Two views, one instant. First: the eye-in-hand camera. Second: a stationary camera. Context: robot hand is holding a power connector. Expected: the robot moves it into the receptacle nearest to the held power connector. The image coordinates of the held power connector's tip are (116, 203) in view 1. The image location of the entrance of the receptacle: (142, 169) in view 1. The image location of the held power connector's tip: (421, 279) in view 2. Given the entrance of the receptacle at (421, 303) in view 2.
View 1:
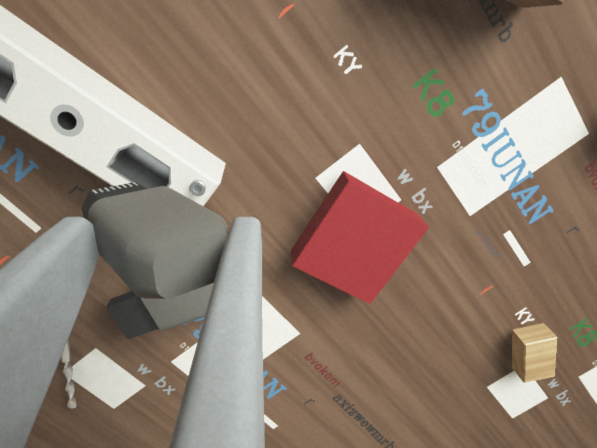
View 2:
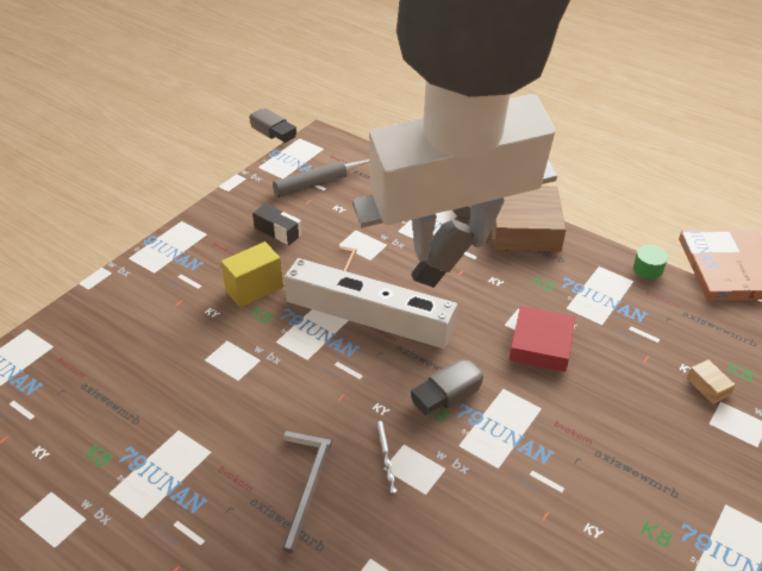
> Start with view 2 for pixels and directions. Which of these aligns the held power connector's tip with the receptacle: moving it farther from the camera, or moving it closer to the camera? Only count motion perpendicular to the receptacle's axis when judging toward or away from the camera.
Farther
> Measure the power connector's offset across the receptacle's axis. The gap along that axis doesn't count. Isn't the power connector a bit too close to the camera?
Yes
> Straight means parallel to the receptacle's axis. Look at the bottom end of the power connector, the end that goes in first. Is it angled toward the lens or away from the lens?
toward
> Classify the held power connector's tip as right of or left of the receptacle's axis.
Left
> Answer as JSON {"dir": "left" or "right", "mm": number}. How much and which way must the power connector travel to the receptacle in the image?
{"dir": "right", "mm": 0.8}
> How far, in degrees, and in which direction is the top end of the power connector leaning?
32° to the right
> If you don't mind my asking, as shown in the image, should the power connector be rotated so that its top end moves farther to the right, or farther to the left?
Its top end should move 32° farther to the left.
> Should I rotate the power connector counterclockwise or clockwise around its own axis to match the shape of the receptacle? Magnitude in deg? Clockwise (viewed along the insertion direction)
Clockwise, 38°
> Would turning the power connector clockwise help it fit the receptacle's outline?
Yes.
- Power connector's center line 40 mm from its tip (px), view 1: (175, 250)
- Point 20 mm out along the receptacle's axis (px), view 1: (126, 189)
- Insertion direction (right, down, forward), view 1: [-0.08, -0.41, 0.91]
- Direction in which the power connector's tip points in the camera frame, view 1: [-0.63, -0.29, 0.72]
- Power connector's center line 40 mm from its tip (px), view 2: (455, 236)
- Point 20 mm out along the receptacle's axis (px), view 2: (422, 283)
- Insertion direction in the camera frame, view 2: [-0.01, 0.73, 0.69]
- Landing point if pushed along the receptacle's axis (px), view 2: (419, 306)
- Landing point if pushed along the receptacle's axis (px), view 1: (138, 176)
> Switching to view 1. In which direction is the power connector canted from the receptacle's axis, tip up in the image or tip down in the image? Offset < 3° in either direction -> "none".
none
